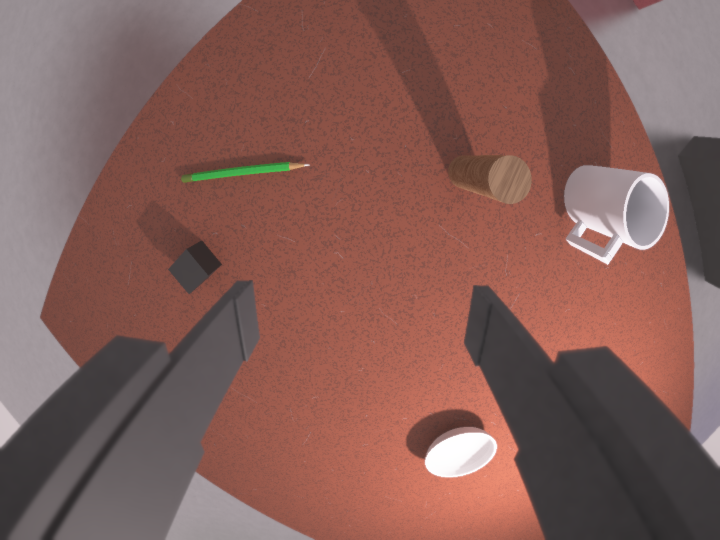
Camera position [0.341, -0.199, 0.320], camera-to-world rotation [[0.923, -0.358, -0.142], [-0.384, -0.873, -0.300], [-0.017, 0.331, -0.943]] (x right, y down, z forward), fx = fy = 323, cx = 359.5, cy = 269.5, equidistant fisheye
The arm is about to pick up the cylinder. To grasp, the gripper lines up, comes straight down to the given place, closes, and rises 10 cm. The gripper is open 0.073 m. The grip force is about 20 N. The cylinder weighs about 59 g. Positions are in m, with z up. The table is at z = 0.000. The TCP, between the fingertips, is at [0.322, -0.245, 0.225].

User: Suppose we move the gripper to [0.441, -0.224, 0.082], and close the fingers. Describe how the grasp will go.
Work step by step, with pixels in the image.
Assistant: Open fingertips: [453, 142] and [539, 153]
Their height above the table: 0.082 m
Way in: clear.
The fingers overlap it by 0.029 m from their tips.
They only catch its edge, so the first finger pushes it aside.
Answer: A finger catches its edge, and pushes it aside.
